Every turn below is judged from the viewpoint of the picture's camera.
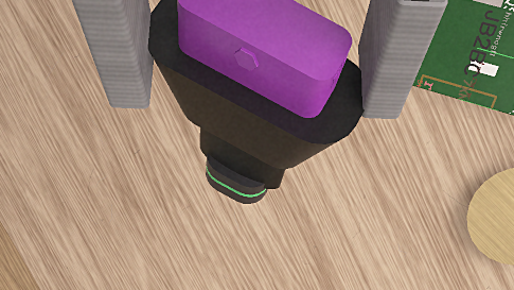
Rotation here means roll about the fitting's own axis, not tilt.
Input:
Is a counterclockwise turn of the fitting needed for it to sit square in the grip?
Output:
yes
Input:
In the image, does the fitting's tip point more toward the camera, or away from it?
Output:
away
